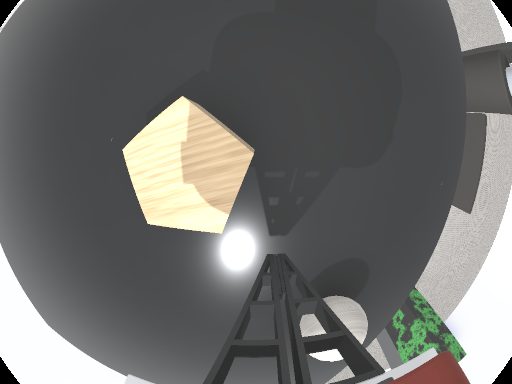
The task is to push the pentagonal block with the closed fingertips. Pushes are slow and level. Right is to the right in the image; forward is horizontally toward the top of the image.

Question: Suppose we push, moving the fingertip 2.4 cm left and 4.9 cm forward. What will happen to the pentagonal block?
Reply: It slides, and turns counterclockwise by about 20° (seen from above).
